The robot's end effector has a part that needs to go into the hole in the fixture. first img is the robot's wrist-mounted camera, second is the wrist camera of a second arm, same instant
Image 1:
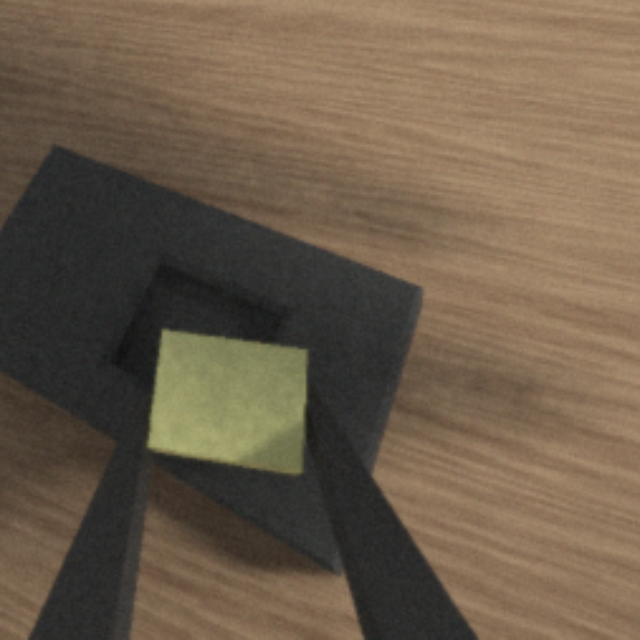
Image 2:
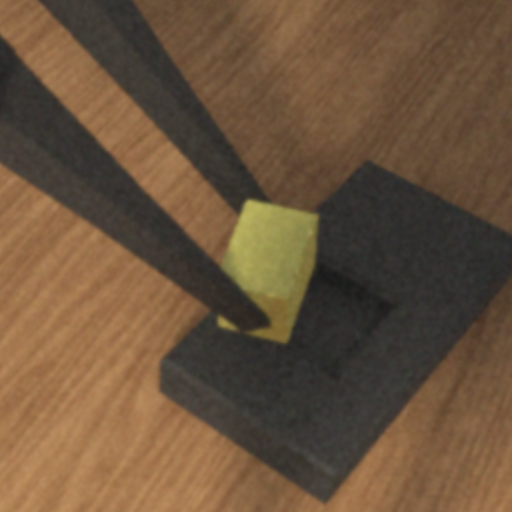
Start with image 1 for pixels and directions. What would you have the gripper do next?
Swing the part's top 9.7° left and 5.6° up in the image, pivoting on its bottom. Turn it 18.8° clockwise, as seen from its top. Shift the part 10.1 mm left and 17.9 mm up in the image. Then push it straight in.
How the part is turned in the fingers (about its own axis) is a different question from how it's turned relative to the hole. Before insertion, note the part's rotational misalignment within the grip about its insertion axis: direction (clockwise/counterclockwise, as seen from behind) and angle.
Clockwise, 10.5°
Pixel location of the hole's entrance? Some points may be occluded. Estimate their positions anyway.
[194, 337]
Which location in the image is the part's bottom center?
[229, 408]
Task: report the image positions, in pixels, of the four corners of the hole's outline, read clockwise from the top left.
[158, 258], [282, 314], [236, 431], [107, 360]
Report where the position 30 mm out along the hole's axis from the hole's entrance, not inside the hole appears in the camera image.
[162, 297]
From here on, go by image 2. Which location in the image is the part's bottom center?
[267, 294]
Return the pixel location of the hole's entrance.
[327, 312]
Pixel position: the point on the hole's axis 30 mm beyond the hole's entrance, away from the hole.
[346, 238]
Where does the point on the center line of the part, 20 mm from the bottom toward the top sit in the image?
[266, 251]
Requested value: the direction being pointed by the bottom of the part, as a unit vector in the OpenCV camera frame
[0.12, 0.41, 0.90]
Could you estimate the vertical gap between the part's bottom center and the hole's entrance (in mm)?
14.8 mm
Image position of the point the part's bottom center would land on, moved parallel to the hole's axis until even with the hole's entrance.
[261, 329]
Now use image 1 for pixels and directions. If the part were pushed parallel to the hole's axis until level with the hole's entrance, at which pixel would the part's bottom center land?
[241, 421]
